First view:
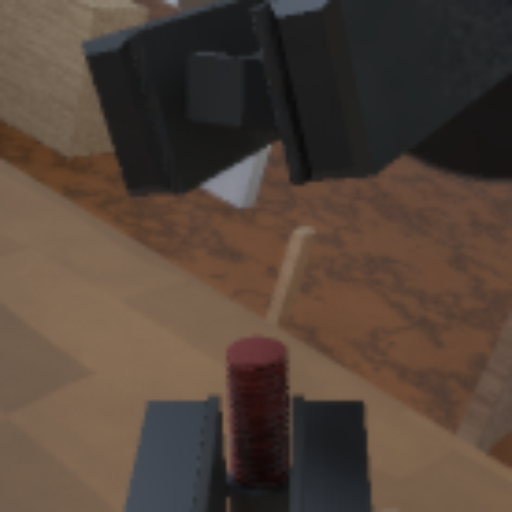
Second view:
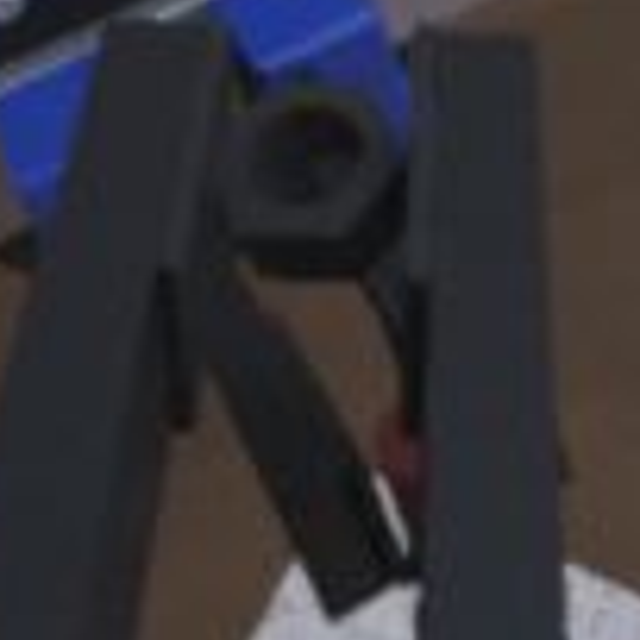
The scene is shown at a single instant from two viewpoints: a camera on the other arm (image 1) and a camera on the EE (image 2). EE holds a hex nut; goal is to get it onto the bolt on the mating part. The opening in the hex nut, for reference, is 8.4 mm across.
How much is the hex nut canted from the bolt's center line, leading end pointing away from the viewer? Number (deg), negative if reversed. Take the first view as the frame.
-8

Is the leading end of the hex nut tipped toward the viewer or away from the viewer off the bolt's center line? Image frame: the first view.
Toward

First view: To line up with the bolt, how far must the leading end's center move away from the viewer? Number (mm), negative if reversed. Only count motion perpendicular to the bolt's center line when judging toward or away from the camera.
2.0

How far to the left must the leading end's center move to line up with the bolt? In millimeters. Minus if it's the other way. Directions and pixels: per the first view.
0.4

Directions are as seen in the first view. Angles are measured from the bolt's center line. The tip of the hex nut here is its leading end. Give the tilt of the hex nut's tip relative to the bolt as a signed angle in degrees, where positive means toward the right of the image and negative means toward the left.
-3°

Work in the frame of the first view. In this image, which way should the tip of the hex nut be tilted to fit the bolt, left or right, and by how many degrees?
Right, 3 degrees
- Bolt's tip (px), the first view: (256, 349)
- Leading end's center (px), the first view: (253, 121)
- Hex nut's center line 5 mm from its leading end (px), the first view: (254, 74)
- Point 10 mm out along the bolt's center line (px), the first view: (254, 275)
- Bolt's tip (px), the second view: (417, 435)
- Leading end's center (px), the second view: (325, 205)
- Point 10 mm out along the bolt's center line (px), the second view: (393, 368)
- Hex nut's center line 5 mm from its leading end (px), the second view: (310, 168)
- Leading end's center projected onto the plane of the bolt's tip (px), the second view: (402, 421)
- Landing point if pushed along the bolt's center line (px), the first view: (259, 357)
